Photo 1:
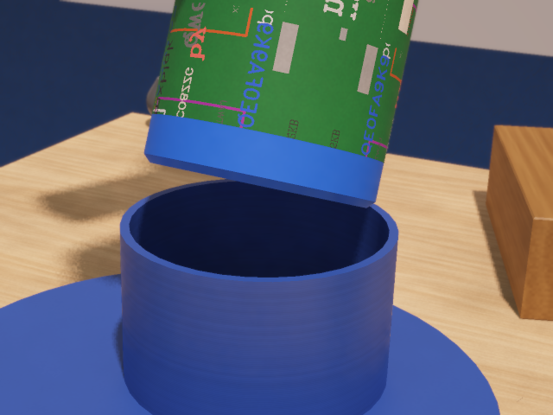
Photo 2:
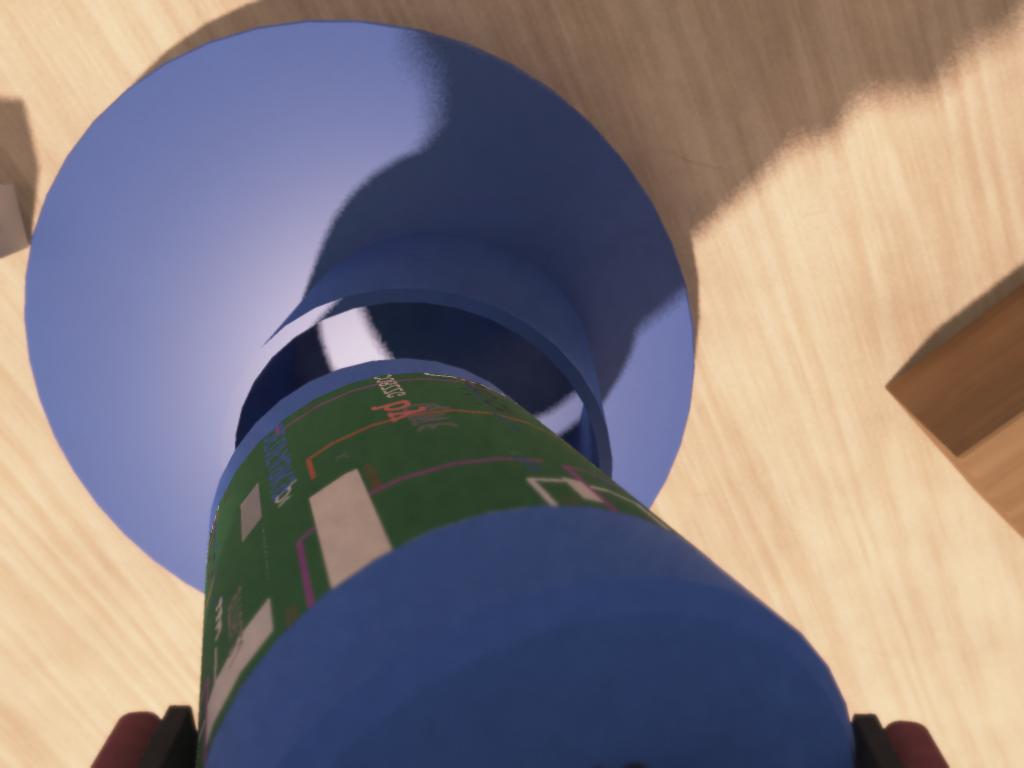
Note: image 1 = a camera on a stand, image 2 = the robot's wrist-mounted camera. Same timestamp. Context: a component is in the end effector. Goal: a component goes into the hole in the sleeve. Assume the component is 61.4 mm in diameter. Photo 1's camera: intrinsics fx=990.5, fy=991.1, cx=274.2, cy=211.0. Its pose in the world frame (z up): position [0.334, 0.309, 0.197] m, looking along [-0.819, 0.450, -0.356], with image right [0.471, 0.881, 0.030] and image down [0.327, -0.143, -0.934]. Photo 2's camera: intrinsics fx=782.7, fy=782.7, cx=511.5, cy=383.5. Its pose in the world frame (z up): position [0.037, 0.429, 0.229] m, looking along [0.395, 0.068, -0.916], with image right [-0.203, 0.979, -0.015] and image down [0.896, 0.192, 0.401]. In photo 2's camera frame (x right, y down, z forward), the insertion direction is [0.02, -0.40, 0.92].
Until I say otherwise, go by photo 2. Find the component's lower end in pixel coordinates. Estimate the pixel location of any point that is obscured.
(392, 523)
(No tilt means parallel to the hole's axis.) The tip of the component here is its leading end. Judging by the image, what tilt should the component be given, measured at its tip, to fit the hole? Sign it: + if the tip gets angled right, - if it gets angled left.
17°
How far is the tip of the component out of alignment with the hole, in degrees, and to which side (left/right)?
17 degrees, left
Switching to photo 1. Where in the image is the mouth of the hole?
(259, 223)
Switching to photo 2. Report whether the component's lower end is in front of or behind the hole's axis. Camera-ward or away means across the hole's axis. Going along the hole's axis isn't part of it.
behind
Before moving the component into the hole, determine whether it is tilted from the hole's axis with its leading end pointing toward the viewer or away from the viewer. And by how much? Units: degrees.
14° away
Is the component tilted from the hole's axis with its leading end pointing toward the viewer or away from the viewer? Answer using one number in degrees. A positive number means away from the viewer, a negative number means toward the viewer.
14
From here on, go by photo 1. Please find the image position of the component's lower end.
(258, 185)
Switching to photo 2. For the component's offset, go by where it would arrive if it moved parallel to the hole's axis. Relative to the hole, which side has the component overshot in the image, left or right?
Left
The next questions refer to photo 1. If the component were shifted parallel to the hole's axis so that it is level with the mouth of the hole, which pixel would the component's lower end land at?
(257, 228)
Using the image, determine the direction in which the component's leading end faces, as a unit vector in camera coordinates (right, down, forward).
[-0.21, 0.98, 0.02]
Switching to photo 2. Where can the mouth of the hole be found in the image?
(417, 476)
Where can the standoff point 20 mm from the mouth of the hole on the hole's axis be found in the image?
(402, 536)
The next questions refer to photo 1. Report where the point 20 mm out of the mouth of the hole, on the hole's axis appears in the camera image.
(261, 152)
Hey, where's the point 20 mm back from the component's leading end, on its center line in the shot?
(274, 110)
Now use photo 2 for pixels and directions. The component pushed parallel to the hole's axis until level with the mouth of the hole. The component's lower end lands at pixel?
(402, 488)
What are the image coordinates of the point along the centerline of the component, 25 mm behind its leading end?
(425, 592)
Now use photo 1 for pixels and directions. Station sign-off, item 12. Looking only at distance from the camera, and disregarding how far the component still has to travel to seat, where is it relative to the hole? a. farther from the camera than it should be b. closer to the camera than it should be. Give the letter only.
b
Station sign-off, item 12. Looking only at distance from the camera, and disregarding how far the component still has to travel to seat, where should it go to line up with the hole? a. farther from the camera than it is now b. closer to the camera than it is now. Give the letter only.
a
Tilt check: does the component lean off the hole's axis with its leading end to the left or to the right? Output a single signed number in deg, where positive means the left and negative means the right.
10
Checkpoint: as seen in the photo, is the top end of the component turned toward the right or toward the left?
right
